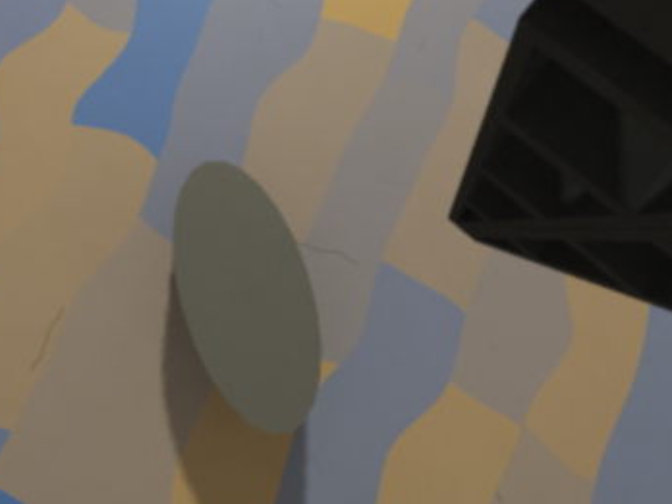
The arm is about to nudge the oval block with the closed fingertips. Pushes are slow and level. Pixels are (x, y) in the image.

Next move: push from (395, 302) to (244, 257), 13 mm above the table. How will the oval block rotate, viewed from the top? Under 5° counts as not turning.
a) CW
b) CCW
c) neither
b
